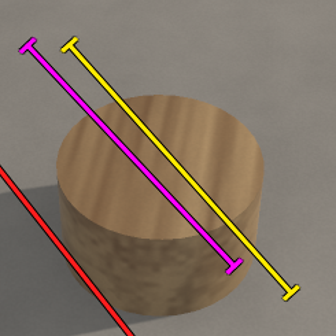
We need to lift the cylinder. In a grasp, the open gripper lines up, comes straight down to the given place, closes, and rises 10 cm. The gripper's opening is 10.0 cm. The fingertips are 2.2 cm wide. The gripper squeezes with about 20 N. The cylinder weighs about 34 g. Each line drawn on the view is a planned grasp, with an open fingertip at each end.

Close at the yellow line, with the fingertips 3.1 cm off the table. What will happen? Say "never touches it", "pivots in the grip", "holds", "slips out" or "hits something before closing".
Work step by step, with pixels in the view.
Open fingertips: (69, 44) and (291, 292)
Way in: clear.
Between the pads: nothing. They close 0.2 cm short of it.
Answer: never touches it
